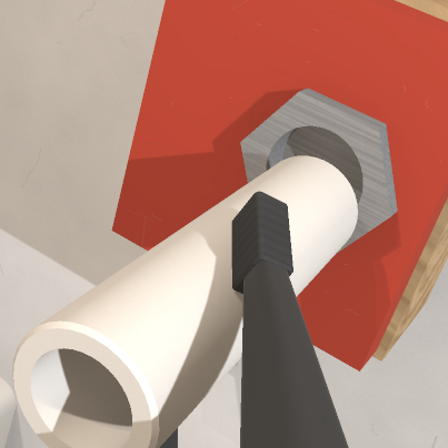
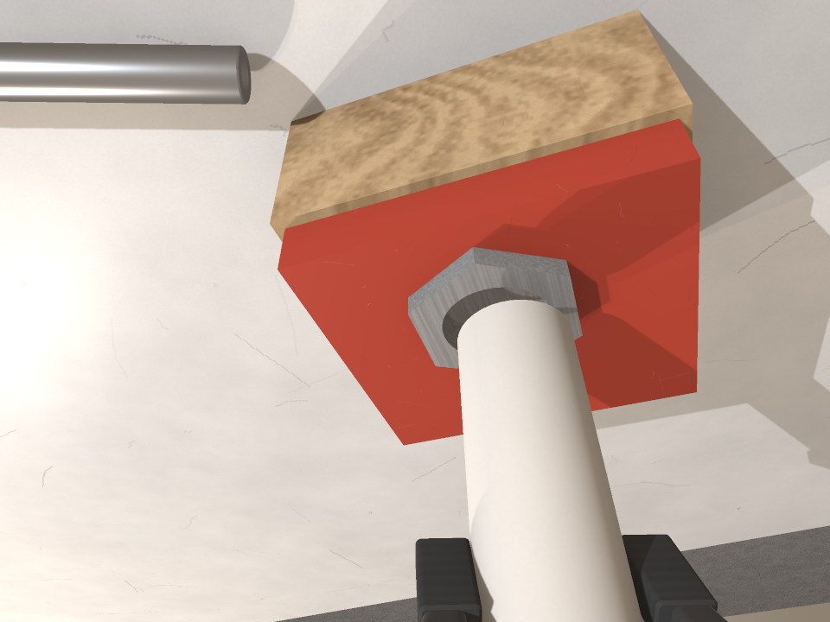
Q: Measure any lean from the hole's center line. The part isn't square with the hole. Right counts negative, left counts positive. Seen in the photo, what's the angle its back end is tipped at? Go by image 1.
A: -3°
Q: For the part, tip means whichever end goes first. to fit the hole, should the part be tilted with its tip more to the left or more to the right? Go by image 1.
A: right
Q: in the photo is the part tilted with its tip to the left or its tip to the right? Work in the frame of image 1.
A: left
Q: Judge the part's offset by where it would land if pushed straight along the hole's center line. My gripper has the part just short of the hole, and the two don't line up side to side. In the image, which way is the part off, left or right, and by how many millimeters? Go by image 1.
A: Right, 2.3 mm
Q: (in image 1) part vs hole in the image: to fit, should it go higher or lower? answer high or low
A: high
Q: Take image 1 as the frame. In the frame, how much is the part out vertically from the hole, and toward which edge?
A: 4.9 mm, toward the bottom edge
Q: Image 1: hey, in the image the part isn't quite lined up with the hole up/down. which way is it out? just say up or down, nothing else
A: down
